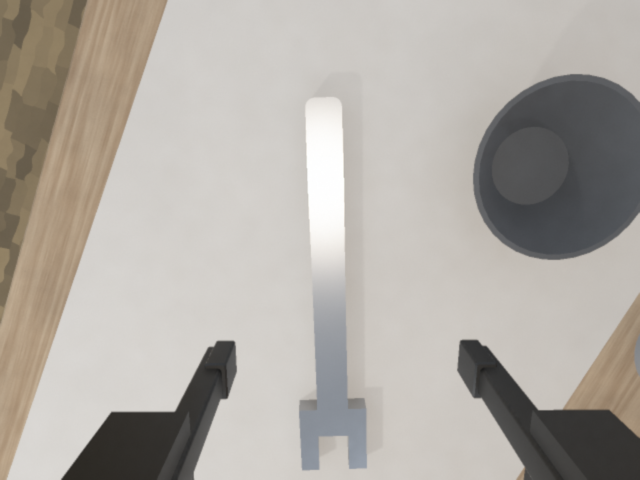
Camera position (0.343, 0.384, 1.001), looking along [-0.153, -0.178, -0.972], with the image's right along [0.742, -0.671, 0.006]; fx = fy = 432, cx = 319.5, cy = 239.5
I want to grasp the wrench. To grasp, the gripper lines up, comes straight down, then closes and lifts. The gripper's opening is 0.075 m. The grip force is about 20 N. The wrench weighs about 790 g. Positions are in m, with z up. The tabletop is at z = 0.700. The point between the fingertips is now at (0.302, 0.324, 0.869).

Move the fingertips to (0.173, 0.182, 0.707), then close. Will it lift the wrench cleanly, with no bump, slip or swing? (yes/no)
no
